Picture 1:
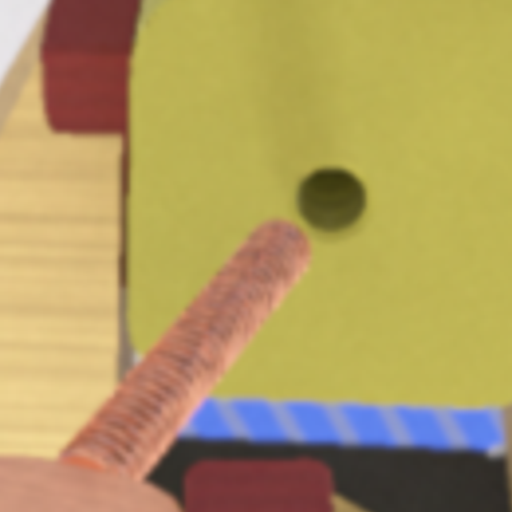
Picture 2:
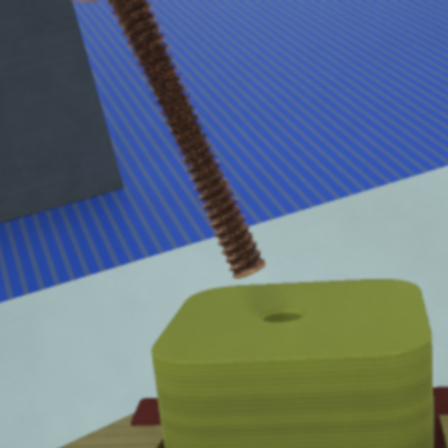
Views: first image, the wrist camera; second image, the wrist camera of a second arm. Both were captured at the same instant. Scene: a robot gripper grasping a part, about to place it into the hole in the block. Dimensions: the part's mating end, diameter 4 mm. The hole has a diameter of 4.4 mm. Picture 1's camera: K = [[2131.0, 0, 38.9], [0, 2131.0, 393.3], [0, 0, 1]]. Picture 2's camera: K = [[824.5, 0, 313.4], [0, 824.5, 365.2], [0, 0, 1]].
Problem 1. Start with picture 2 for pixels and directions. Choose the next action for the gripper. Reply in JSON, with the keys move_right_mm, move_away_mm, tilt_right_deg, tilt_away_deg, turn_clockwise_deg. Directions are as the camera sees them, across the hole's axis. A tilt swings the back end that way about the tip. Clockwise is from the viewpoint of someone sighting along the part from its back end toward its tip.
{"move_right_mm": 3.1, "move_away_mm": 0.4, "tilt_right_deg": 19, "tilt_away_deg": -2, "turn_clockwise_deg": 0}

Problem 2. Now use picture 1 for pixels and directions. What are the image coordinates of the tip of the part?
(281, 247)

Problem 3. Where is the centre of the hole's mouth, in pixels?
(331, 202)

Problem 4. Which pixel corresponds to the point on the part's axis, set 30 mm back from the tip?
(83, 487)

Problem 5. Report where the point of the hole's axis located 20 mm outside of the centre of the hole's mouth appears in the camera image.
(340, 349)

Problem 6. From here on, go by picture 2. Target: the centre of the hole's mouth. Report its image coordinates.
(282, 314)

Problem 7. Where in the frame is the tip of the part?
(250, 271)

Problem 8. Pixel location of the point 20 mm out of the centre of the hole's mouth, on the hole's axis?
(267, 125)

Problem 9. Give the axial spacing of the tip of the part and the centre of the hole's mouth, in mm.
5.2 mm

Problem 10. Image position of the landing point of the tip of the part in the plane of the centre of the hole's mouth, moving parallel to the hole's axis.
(254, 318)

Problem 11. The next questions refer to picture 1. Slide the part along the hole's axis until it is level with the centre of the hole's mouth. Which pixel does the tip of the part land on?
(281, 213)
